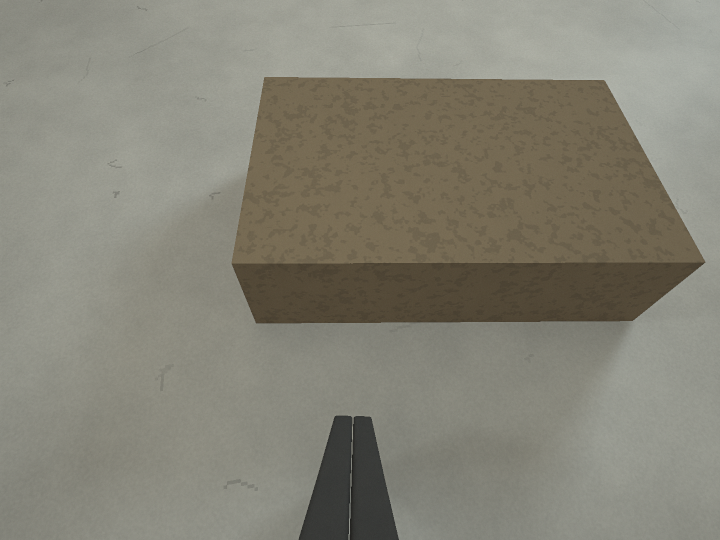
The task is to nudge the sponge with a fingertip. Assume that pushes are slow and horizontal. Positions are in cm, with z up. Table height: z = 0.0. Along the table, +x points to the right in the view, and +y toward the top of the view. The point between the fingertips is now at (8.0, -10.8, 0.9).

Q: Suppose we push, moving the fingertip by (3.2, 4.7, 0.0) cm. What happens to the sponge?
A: It slides, and turns counterclockwise by about 10° (seen from above).
